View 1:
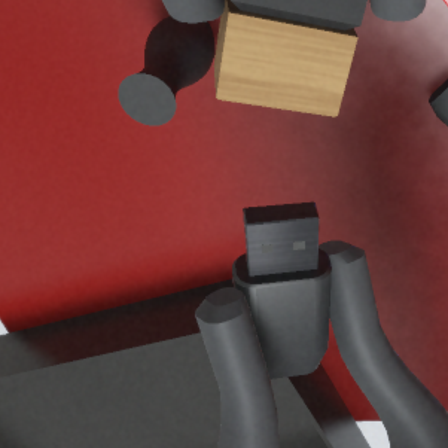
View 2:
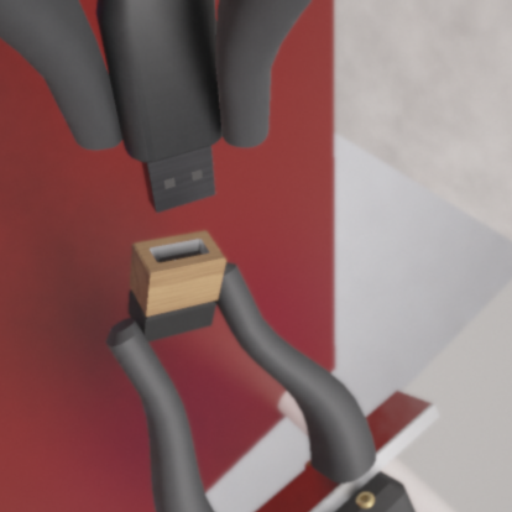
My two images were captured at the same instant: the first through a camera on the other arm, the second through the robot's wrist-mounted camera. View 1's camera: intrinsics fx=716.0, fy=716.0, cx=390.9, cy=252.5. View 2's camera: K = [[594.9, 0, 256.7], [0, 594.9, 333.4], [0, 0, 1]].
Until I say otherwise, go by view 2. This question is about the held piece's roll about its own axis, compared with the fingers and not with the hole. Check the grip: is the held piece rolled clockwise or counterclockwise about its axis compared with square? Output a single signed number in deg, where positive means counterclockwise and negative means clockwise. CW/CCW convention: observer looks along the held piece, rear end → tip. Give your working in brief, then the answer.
Across its tip, its midline runs from (152,207) to (211,189)
Square in the fingers, that would run from (150,199) to (214,197)
So it's rolled about 25° counterclockwise
Answer: +25

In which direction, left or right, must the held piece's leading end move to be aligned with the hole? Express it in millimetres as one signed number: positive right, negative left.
+1.0

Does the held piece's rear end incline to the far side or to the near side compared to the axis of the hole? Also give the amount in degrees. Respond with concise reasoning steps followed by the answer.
If it were straight, the held piece would be seen about 54° from end-on
It's seen about 53° from end-on
Its rear end leans 54 - 53 = 1° to the near side, so its tip points to the far side
Answer: 1° to the near side

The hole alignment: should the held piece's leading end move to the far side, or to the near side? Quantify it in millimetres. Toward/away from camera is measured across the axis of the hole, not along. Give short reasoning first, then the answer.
View 2: tip at (182,198), hole at (179,250)
View 1: tip at (280,212), hole at (274,93)
Let g be the gap along the axis, d the offset away from view 2's camera, and s the offset to the right in view 2
s ≈ -1.0 mm
In view 2 it looks 9.8 mm out along the axis: 0.76 g + 0.65 d = 9.8
In view 1 it looks 18.5 mm out along the axis: 0.9 g - 0.33 d + 0.27 s = 18.5
Solving: g = 18.5 mm, d = -6.5 mm
Answer: 6.5 mm to the far side

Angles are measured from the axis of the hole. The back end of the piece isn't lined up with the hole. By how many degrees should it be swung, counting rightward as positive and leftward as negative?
+13°

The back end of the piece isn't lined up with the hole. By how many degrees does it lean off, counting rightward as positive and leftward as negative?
-13°

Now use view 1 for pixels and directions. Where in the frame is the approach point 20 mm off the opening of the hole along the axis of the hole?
(253,200)

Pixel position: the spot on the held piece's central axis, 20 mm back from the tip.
(282,295)

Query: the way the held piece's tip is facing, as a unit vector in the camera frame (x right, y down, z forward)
[0.09, -0.72, -0.69]

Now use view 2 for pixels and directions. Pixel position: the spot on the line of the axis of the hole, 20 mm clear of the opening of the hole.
(191,173)

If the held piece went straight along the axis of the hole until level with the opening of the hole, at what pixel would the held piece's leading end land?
(172,269)

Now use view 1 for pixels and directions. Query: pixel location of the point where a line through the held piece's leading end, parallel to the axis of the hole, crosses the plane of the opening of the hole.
(303,113)

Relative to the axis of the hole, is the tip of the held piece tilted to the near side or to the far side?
near side

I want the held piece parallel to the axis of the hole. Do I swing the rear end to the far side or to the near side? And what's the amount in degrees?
7° to the near side
